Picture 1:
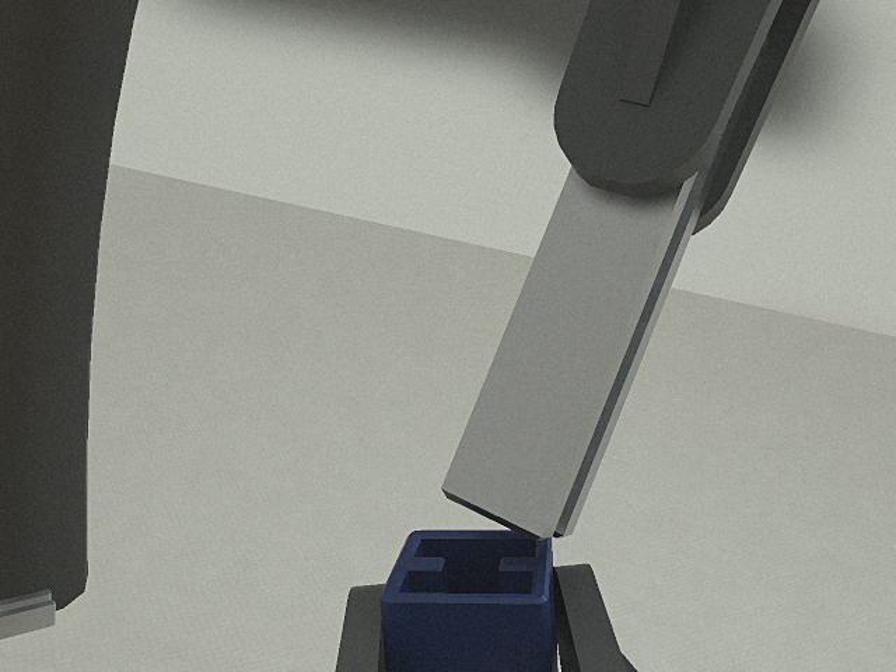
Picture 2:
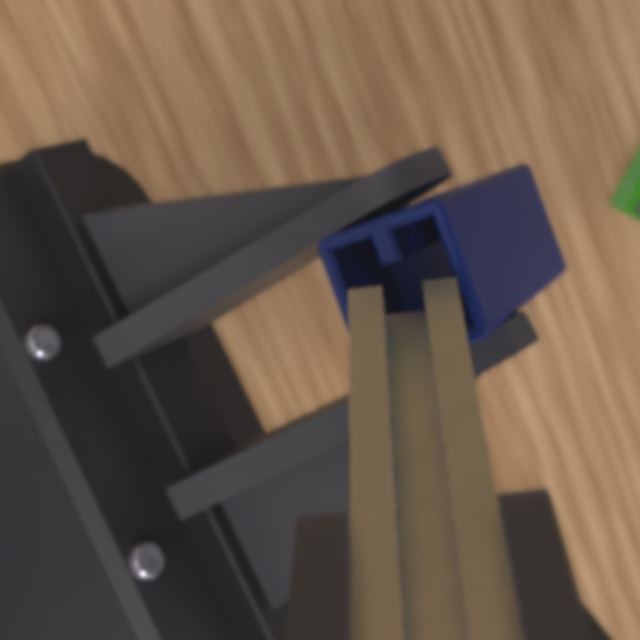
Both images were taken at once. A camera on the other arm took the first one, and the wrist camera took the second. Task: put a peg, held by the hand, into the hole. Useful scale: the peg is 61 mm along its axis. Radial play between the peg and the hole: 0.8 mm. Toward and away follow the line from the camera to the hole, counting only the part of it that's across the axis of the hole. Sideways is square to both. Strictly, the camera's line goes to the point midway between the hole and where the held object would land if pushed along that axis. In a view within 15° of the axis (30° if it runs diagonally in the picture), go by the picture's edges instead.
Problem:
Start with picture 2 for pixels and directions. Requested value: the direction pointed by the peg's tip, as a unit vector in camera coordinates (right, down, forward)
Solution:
[-0.03, -0.40, 0.92]
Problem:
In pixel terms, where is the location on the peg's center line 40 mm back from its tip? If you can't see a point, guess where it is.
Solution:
(432, 583)
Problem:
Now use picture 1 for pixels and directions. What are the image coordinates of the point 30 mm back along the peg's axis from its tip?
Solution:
(609, 261)
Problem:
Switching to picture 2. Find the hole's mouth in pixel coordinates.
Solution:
(399, 288)
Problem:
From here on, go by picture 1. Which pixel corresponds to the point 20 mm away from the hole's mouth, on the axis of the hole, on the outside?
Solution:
(459, 380)
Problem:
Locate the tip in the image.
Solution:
(506, 518)
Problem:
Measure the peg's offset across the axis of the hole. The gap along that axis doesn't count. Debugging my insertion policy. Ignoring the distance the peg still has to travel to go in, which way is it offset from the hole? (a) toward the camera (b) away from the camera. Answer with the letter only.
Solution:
b
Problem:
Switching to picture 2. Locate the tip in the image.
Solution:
(407, 326)
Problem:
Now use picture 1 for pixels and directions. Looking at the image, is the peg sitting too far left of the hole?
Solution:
No
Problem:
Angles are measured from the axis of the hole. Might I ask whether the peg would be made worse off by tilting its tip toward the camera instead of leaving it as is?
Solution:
Yes
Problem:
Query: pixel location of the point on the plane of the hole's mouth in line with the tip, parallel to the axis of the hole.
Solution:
(508, 556)
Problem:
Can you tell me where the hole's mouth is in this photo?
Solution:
(471, 560)
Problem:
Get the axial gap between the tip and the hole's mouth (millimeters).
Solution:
4 mm
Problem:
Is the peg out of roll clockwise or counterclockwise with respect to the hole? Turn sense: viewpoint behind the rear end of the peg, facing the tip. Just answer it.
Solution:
clockwise
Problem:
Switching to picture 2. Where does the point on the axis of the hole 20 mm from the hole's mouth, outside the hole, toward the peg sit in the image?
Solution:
(327, 329)
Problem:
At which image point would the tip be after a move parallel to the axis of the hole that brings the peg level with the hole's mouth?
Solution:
(420, 317)
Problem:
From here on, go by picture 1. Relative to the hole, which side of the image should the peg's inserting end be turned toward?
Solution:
Right
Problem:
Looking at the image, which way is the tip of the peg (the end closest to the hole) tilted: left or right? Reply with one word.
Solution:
left
